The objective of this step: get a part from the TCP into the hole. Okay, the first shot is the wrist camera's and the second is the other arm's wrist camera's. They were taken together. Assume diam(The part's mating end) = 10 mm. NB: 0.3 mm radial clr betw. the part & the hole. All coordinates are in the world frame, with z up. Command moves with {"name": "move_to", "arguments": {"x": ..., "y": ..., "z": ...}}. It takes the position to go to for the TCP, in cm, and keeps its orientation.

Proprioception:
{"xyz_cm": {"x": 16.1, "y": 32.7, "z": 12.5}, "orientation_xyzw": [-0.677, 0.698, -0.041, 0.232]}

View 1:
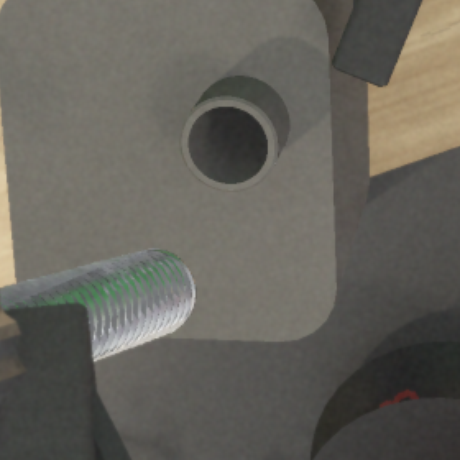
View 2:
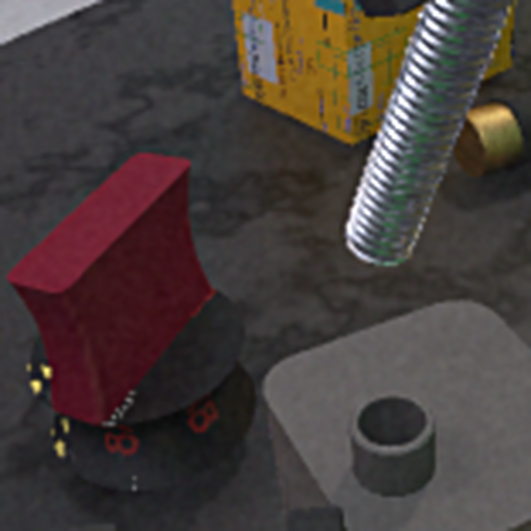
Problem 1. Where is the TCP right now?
{"x": 16.1, "y": 32.7, "z": 12.5}
